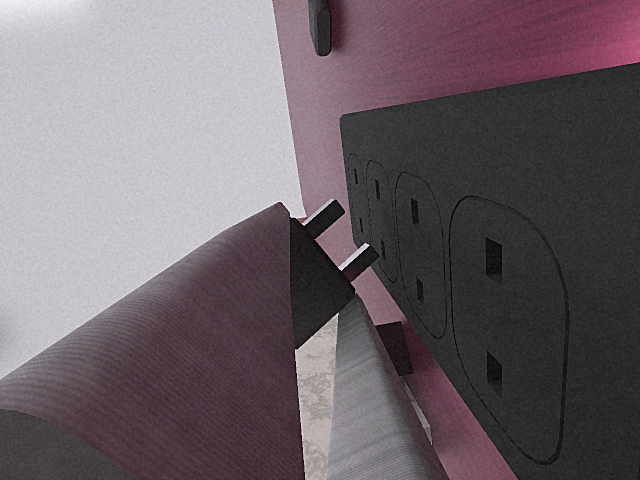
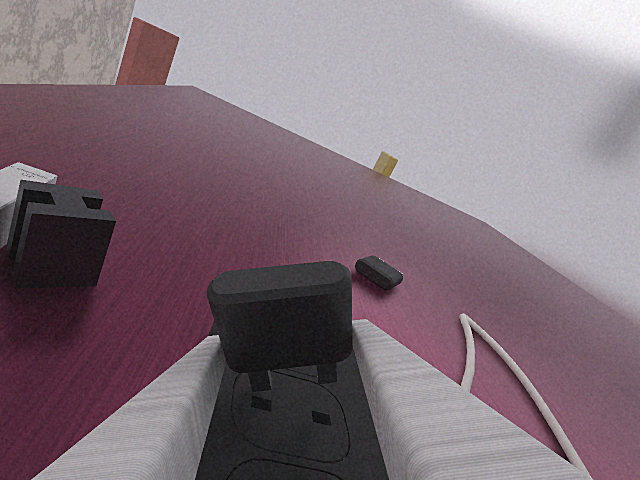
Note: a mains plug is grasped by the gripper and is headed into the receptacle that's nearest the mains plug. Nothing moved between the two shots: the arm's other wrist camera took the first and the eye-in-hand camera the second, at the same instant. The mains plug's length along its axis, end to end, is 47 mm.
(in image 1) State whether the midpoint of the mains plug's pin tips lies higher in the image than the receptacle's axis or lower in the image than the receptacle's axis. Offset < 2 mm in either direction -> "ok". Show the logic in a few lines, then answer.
Tip at (356, 227), receptacle at (380, 220)
Gap along the axis ≈ 8.0 mm
Pushed straight in, it lands at (378, 223)
Its miss has a component of 2.7 px toward the bottom of the picture
Scale that way ≈ 2.78 px/mm
Offset = 2.7 / 2.78 = 1.0 mm
So: ok
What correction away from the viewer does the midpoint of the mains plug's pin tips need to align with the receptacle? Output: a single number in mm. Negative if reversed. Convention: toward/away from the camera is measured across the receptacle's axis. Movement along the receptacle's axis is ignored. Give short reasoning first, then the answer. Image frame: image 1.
Image 1: tip at (356, 227), receptacle at (380, 220)
Image 2: tip at (295, 382), receptacle at (292, 411)
Let g be the gap along the axis, d the offset away from image 1's camera, and s the offset downward in image 1
s ≈ 1.0 mm
In image 1 it looks 8.9 mm out along the axis: 0.97 g + 0.23 d = 8.9
In image 2 it looks -3.8 mm across the axis (right is positive): -0.68 d - 0.74 s = -3.8
Solving: g = 8.1 mm, d = 4.5 mm
So: -4.5
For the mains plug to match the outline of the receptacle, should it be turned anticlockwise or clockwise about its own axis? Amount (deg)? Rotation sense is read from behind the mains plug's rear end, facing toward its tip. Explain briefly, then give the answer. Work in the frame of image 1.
Across its tip, its midline runs from (334, 197) to (377, 255)
Matched to the receptacle, that would run from (334, 197) to (377, 255)
So it's rolled about 0°
So: 0°
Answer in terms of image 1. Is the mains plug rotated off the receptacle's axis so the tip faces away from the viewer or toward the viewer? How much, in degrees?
3° away
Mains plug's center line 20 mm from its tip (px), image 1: (315, 263)
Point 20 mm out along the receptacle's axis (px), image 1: (325, 229)
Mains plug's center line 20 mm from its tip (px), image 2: (289, 343)
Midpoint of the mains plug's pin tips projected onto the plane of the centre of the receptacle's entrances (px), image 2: (285, 400)
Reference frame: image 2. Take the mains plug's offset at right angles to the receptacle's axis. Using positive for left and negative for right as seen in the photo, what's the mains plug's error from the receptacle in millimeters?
+3.7 mm
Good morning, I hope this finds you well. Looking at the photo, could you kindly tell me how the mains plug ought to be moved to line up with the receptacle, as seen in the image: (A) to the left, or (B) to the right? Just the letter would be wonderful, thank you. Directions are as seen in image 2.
B
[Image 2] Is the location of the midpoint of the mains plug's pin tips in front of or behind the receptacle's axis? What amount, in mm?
2.7 mm behind
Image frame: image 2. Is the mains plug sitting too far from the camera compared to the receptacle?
Yes
